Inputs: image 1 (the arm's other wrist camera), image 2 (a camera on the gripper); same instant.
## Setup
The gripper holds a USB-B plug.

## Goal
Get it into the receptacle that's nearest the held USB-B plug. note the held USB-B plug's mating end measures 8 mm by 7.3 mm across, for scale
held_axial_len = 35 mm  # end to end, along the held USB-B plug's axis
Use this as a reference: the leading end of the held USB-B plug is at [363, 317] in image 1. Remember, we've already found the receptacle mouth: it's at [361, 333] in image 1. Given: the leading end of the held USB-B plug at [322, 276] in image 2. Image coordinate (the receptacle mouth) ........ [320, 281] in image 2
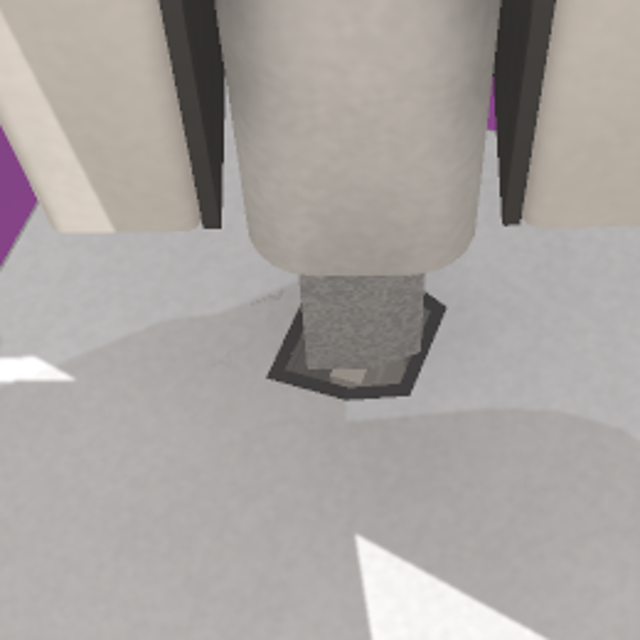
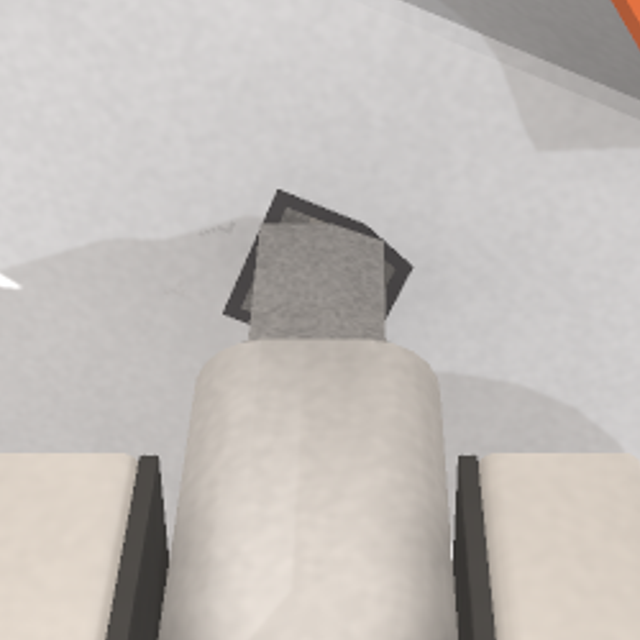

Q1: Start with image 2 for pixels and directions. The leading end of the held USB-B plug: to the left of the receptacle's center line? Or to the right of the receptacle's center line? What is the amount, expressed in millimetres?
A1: 0 mm
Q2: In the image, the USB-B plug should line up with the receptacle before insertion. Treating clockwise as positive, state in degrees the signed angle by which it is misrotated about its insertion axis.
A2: -22°
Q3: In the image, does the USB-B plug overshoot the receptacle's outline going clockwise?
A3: No.
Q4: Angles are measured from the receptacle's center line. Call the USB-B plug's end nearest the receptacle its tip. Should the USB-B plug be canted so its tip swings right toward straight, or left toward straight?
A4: Right
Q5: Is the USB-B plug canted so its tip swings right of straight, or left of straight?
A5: Left
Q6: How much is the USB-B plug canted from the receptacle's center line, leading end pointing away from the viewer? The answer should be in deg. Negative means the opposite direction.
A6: -1
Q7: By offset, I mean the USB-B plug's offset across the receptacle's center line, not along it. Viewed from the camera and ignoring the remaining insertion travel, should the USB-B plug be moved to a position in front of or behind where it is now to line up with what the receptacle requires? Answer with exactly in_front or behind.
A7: behind
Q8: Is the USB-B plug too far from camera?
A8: No
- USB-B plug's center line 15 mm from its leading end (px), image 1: [361, 167]
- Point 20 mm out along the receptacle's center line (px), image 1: [315, 115]
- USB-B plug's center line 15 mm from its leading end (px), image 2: [316, 450]
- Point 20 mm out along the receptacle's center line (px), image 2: [267, 512]
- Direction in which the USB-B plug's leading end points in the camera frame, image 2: [0.00, -0.53, 0.85]
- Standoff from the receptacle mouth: 1 mm
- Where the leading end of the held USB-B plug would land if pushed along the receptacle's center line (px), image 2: [324, 270]
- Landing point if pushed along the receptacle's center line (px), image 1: [364, 322]
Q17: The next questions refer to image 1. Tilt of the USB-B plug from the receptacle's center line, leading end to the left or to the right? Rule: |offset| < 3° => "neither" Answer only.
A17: Left
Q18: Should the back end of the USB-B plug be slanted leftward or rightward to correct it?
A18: It should be slanted leftward.
